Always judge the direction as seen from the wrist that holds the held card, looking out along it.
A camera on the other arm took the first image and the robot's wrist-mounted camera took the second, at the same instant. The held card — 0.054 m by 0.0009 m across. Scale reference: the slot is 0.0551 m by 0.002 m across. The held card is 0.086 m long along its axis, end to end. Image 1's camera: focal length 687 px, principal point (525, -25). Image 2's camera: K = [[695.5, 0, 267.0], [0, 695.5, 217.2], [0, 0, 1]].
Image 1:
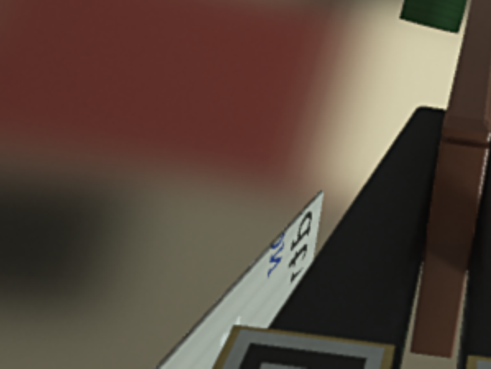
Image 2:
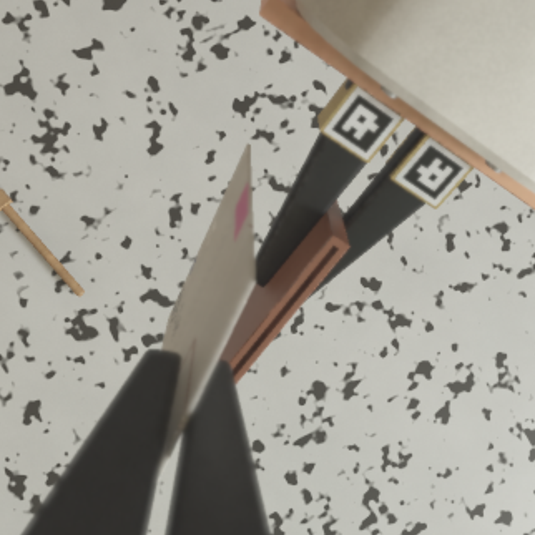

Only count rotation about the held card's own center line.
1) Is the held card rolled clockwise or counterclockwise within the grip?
Clockwise
